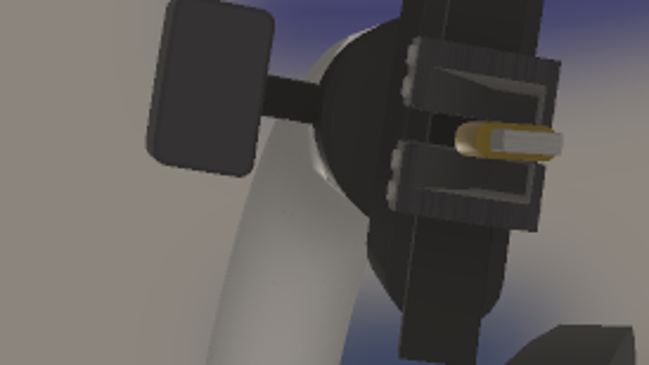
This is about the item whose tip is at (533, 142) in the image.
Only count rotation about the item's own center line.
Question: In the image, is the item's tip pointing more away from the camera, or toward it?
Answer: toward

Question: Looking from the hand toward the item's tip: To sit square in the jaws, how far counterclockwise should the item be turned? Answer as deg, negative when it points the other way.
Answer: 5
